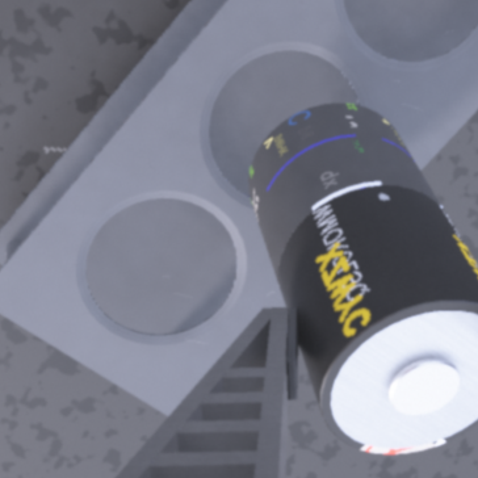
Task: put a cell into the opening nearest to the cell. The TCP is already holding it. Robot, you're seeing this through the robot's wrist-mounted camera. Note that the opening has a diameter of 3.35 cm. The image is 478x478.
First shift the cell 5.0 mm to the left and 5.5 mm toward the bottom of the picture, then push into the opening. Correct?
No. That move goes the wrong way. Swing the cell's rear end 13 degrees toward the top of the picture, pivoting on its tip. Shift the cell 5.0 mm to the left and 5.5 mm toward the top of the picture. Then guide it straight in.
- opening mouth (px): (287, 131)
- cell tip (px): (327, 175)
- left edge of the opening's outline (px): (209, 137)
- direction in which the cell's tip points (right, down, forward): [-0.24, -0.65, 0.72]
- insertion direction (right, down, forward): [-0.26, -0.46, 0.85]
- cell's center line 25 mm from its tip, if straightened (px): (364, 221)
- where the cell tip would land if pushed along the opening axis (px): (310, 154)
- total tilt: 13 degrees
